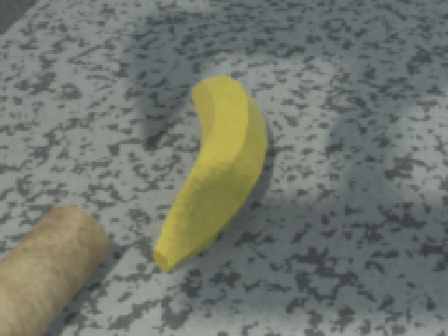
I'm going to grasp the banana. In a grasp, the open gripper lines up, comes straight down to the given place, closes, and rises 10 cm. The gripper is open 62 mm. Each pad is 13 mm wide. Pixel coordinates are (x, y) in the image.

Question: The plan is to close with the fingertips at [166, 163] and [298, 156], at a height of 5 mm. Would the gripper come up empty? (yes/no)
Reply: no
